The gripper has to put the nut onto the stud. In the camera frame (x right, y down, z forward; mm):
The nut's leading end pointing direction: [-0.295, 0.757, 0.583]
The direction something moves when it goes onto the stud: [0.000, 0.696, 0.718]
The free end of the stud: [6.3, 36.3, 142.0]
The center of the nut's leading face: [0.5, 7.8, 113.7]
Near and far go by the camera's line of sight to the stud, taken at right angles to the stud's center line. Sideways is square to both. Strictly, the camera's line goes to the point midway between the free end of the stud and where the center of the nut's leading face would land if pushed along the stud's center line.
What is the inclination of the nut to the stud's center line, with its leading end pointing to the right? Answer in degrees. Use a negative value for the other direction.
-17
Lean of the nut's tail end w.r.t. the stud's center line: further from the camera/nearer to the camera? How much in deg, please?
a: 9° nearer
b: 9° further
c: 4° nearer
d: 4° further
b
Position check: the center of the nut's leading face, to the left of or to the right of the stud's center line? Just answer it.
Left
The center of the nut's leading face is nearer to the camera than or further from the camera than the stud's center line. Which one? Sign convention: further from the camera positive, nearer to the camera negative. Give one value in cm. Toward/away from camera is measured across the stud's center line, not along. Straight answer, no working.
0.05
